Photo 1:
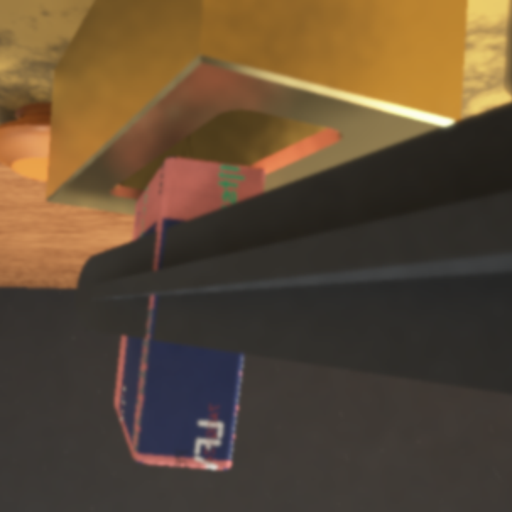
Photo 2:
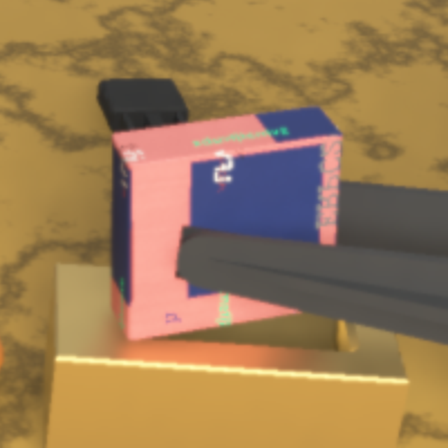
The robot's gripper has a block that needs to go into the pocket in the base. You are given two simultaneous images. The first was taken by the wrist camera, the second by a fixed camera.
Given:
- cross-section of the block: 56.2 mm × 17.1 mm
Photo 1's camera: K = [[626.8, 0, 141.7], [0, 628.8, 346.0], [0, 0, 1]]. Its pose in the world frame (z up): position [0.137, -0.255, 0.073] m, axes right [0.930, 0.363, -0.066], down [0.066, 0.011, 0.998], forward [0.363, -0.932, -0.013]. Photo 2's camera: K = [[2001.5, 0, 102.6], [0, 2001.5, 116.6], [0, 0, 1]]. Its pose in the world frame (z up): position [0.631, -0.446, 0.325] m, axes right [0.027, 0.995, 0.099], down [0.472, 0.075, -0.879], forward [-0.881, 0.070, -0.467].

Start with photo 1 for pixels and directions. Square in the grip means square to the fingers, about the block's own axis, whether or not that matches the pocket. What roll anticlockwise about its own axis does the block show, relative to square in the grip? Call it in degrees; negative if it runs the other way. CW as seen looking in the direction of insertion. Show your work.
Across its leading end, its midline runs from x=148, y=184 to x=227, y=194
Square in the fingers, that would run from x=154, y=181 to x=220, y=196
So it's rolled about 25° anticlockwise
Answer: 25
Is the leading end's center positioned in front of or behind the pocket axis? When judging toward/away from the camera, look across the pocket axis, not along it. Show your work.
Photo 1: leading end at x=188, y=189, pocket at x=205, y=169
Photo 2: leading end at x=221, y=306, pocket at x=239, y=320
Let g be the gap along the axis, d the offset away from photo 1's camera, and s the offset to the right in photo 1
s ≈ -3.2 mm
In photo 1 it looks 4.0 mm out along the axis: 0.96 g + 0.29 d = 4.0
In photo 2 it looks -5.3 mm across the axis (right is positive): -0.82 d + 0.58 s = -5.3
Solving: g = 2.9 mm, d = 4.2 mm
Answer: behind
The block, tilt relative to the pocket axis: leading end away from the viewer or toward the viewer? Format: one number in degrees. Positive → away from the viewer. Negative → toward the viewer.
-5
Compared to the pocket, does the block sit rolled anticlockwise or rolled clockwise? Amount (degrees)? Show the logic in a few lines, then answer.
Across its leading end, its midline runs from x=148, y=184 to x=227, y=194
Matched to the pocket, that would run from x=150, y=182 to x=224, y=195
So it's rolled about 15° anticlockwise
Answer: 15 deg anticlockwise
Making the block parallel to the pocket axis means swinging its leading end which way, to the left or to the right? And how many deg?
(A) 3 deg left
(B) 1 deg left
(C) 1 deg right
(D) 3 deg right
A
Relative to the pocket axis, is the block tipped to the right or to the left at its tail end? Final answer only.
left
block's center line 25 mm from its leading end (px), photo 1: x=175, y=308
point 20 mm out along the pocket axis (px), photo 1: x=198, y=268
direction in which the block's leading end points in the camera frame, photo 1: [0.11, -0.99, -0.08]
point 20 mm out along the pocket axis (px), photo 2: x=249, y=255
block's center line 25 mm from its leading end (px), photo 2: x=224, y=225
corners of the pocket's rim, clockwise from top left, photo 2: x=128, y=292, x=343, y=307, x=353, y=347, x=131, y=332
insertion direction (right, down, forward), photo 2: [-0.10, 0.88, 0.47]
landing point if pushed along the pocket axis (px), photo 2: x=220, y=316
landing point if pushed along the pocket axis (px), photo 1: x=189, y=175
